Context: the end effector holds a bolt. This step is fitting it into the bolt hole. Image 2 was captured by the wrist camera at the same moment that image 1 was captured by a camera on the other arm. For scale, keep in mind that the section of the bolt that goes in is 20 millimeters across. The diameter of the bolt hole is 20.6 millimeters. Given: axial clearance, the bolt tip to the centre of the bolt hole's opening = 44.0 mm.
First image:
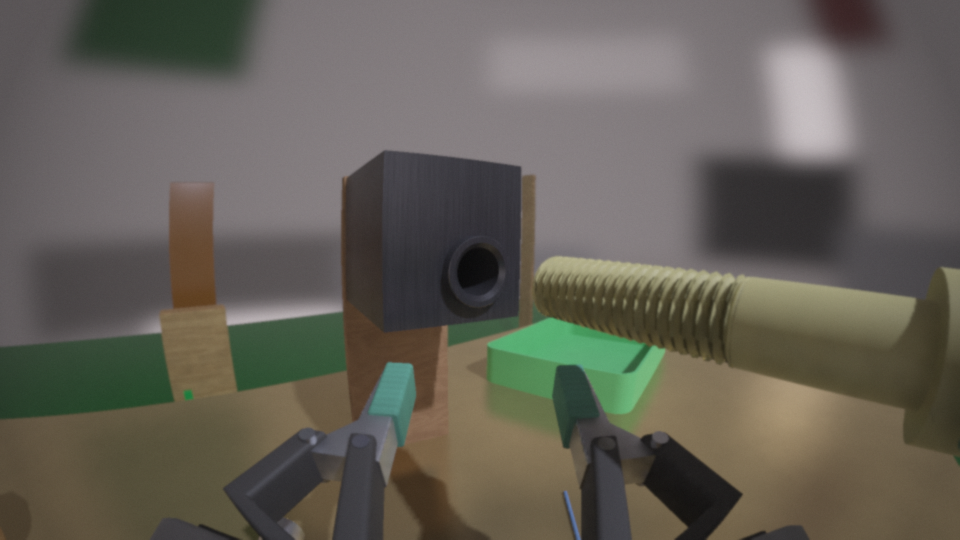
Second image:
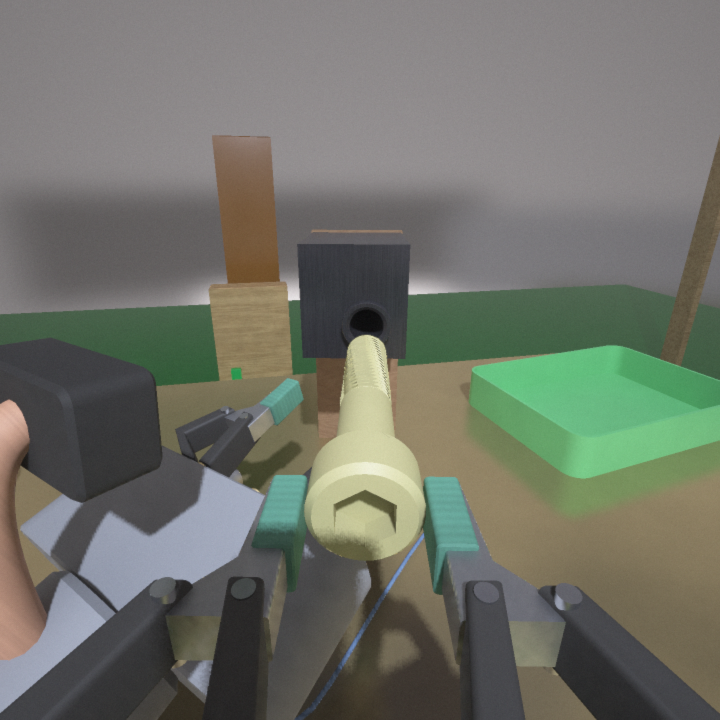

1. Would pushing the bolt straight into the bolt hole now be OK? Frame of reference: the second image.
Yes. It's lined up and straight, so push it straight in.
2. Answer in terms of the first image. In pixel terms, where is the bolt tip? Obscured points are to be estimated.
[554, 286]
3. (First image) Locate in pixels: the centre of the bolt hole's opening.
[481, 272]
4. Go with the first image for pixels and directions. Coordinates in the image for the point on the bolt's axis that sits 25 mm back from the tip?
[616, 298]
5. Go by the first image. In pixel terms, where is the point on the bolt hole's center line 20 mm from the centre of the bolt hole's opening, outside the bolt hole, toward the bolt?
[509, 277]
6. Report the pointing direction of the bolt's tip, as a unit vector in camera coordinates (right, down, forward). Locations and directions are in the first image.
[-0.52, -0.09, 0.85]
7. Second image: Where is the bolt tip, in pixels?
[366, 352]
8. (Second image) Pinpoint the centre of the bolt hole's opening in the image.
[366, 327]
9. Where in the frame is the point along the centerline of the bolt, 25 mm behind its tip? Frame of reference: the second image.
[366, 371]
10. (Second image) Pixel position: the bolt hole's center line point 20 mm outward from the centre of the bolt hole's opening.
[366, 337]
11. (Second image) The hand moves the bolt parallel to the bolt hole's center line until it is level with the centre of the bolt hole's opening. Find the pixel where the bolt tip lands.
[366, 327]
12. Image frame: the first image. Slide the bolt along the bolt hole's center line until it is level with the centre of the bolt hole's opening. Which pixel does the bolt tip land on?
[481, 272]
